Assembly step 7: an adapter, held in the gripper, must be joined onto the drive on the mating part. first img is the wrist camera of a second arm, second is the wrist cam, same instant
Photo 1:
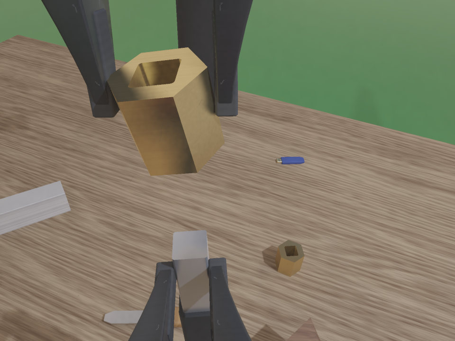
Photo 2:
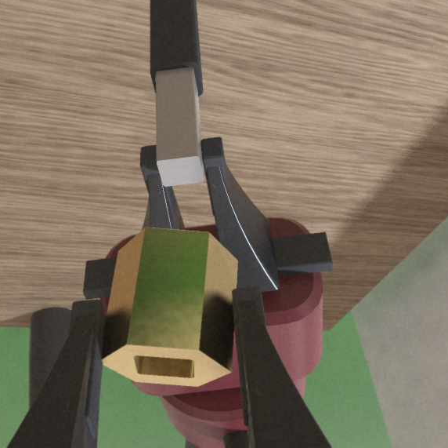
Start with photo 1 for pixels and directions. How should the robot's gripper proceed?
Tilt the adapter's tail end 9 degrees to the right, pivoting on its leading end. Turn it 8 degrees anticlockwise, as seen from its tail end. Move the adapter 2 mm to the left and 12 mm nearer to the camera. Then push it straight on.
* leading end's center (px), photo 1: [180, 147]
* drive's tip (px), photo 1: [189, 244]
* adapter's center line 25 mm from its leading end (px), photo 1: [158, 81]
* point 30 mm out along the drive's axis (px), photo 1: [181, 186]
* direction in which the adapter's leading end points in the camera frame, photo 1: [0.16, 0.70, 0.70]
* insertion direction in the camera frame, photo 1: [0.02, 0.74, 0.67]
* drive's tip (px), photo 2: [180, 171]
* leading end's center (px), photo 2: [178, 254]
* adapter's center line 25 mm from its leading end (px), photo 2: [166, 354]
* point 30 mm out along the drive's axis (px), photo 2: [184, 258]
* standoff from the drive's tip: 36 mm
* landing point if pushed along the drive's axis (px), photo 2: [174, 144]
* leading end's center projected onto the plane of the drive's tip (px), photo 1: [190, 219]

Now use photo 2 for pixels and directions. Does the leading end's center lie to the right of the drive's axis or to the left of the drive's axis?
left
